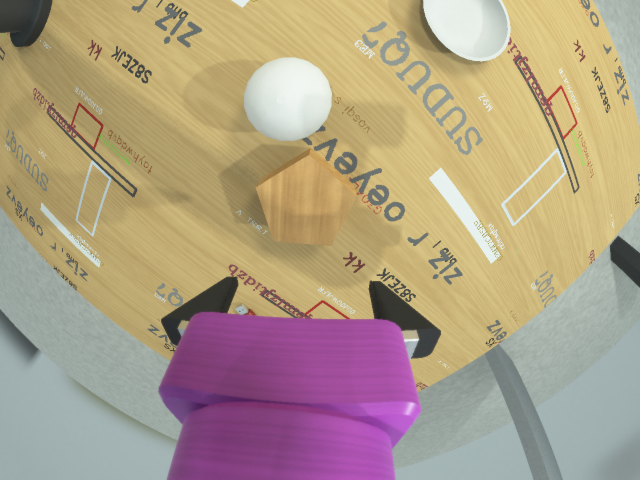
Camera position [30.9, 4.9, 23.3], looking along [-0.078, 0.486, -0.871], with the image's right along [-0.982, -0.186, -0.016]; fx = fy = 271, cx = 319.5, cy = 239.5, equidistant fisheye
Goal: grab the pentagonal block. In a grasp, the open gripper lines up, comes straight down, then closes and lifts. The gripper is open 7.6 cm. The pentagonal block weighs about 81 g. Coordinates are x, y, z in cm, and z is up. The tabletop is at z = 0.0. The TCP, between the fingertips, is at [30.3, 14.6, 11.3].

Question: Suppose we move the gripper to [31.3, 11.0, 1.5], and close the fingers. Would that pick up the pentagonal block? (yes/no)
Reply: no

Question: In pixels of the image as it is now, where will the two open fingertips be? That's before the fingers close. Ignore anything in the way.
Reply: [261, 172] and [352, 173]

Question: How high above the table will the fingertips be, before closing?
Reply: 1.5 cm
